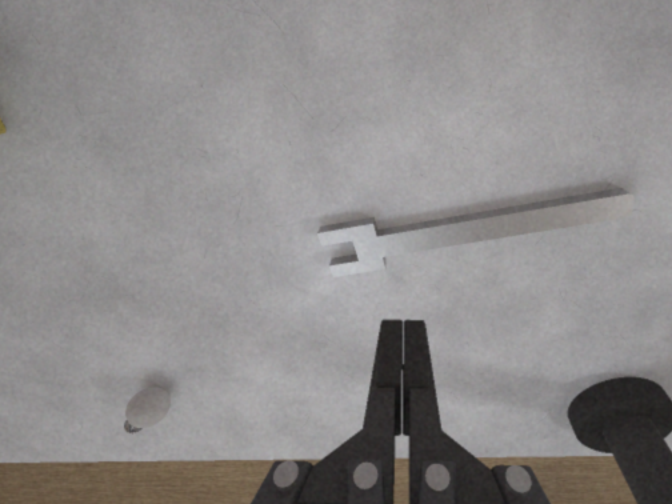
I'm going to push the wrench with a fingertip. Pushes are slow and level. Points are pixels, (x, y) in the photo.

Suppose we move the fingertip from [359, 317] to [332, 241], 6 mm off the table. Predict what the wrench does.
It slides, and turns clockwise by about 15° (seen from above).
